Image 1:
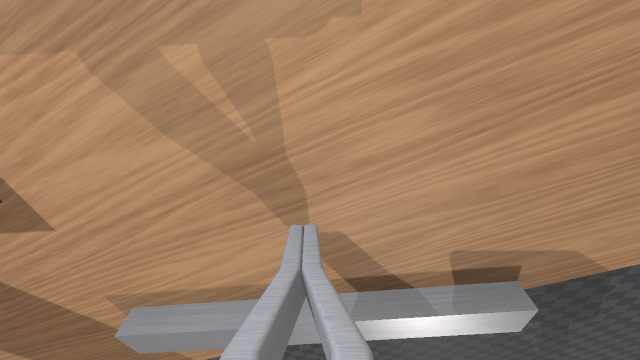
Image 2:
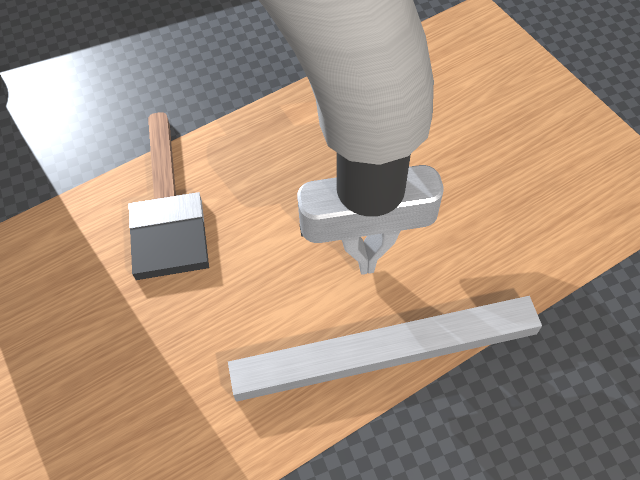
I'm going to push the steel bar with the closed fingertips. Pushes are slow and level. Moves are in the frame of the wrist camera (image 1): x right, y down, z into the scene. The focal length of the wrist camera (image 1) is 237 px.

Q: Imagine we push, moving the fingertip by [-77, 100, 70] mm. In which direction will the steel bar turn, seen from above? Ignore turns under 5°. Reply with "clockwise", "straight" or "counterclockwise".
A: counterclockwise
